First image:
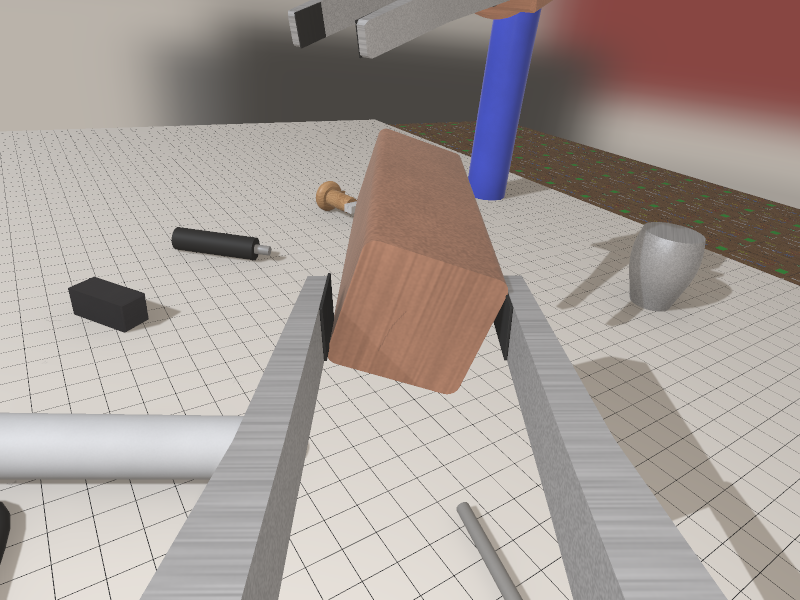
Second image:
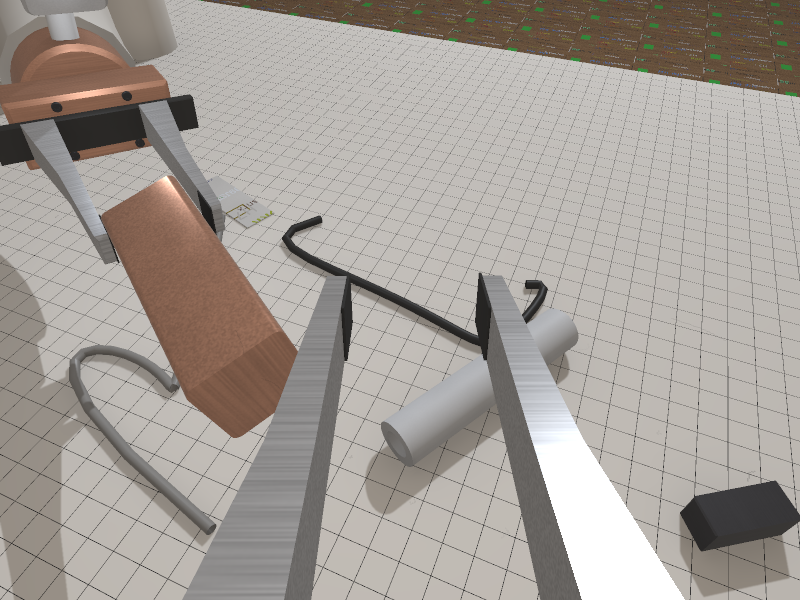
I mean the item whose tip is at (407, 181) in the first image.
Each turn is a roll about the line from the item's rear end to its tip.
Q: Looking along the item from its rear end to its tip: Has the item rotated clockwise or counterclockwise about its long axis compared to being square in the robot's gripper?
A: clockwise
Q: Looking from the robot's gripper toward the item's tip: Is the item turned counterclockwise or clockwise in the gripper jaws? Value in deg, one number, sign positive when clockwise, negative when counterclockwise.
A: 20
